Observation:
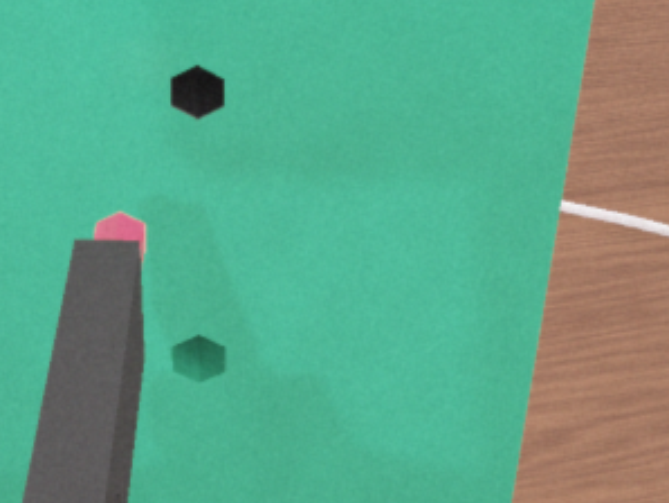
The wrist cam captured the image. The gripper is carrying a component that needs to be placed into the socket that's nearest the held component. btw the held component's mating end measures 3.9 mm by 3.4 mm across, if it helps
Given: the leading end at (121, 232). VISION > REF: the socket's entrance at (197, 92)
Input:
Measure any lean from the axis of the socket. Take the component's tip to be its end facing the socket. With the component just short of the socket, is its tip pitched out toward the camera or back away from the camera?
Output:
Out toward the camera

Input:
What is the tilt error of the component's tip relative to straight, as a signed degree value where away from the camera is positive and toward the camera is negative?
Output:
-3°

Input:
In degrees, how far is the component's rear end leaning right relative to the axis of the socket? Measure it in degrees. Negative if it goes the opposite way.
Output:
0

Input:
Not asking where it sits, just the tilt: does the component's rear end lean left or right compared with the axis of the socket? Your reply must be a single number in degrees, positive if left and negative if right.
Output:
0

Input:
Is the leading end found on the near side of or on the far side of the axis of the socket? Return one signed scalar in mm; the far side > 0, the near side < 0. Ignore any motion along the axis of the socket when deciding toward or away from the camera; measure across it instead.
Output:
6.2

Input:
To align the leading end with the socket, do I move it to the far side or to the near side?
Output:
Near side

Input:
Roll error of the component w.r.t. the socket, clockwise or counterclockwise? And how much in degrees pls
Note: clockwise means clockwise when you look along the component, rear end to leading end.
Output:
0°

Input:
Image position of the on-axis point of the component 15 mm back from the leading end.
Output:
(99, 373)

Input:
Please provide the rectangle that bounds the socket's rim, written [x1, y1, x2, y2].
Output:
[171, 67, 223, 117]

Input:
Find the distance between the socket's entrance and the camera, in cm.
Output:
10.7 cm

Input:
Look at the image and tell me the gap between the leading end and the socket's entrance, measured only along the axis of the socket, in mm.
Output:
10.9 mm

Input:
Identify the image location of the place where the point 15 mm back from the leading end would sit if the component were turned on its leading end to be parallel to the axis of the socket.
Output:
(102, 365)

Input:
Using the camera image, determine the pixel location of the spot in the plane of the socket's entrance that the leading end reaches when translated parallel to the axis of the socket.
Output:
(132, 155)
